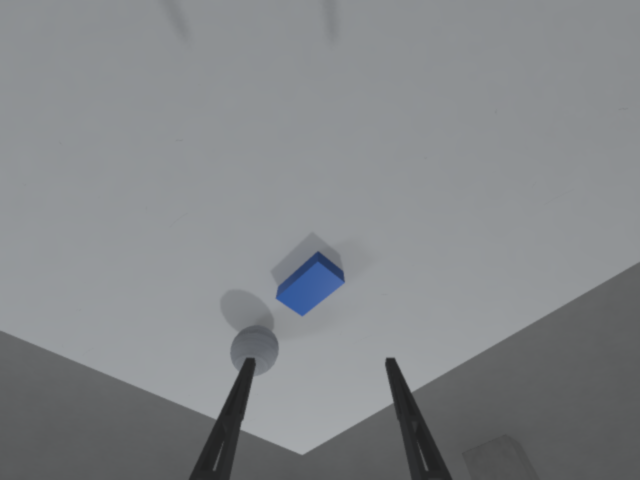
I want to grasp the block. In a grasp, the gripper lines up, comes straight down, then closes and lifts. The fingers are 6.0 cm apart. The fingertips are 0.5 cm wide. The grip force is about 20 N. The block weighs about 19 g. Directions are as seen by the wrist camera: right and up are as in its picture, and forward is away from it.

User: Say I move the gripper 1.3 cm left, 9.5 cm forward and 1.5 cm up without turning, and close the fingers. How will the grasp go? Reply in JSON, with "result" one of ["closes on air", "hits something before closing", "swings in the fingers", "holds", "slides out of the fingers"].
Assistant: {"result": "holds"}

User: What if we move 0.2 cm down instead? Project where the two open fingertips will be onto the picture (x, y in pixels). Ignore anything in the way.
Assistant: [255, 364] and [385, 364]

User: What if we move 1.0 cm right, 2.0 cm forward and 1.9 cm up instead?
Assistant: [282, 310] and [395, 309]
